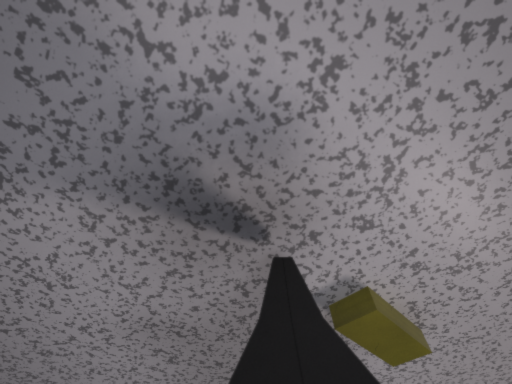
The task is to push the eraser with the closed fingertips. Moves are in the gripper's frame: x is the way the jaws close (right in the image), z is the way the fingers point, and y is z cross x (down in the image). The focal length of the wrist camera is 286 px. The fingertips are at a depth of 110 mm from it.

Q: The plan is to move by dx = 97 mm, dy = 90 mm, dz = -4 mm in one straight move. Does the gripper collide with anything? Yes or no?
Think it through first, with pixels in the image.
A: Path of the gripper's tip: (282, 261) to (449, 371)
Height above the table: 8 mm to 12 mm
After 45 mm, a finger hits the eraser at (361, 317).
Answer: Yes
